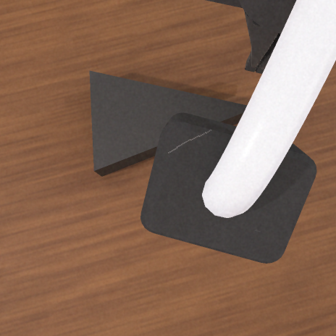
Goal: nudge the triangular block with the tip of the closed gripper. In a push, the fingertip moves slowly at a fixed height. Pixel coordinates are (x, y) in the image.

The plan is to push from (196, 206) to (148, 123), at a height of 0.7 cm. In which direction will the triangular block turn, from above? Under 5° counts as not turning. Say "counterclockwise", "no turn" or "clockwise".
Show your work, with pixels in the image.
In the image, it goes mostly up.
The center of mass is at (148, 121).
The push's line passes through the center of mass.
Pushing up, through the center of mass, slides it with almost no turn.
Answer: no turn
